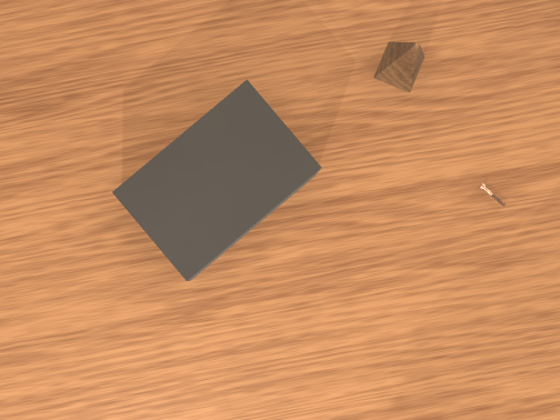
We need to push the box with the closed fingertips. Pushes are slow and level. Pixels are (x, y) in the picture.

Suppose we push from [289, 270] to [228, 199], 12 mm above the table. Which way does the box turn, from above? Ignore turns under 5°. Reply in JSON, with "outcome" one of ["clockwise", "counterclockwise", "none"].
{"outcome": "none"}
